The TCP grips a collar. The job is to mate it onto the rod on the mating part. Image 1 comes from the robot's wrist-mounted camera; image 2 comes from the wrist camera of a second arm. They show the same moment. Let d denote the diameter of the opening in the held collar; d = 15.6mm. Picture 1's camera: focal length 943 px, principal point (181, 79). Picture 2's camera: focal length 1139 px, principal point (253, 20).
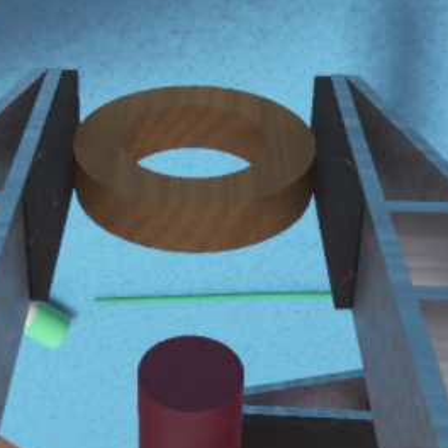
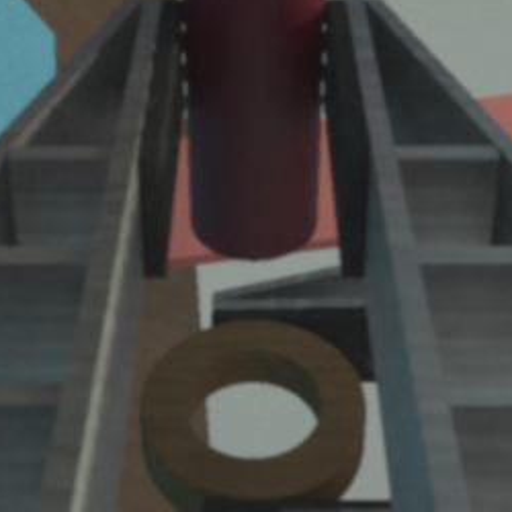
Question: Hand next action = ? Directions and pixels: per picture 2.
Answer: It's lined up and straight, so guide it straight on.
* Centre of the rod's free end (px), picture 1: (190, 371)
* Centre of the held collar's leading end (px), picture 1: (193, 183)
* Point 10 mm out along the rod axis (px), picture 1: (192, 306)
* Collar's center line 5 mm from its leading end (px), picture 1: (194, 144)
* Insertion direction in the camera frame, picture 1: [-0.01, 0.90, 0.44]
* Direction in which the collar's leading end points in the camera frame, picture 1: [-0.01, 0.90, 0.44]
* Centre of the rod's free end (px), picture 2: (253, 218)
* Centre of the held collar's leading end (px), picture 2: (253, 401)
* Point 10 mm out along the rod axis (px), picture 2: (253, 291)
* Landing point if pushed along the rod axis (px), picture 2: (252, 217)
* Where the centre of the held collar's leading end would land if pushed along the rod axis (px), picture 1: (190, 371)
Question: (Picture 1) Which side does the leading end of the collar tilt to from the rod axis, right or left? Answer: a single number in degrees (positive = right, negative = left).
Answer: 0
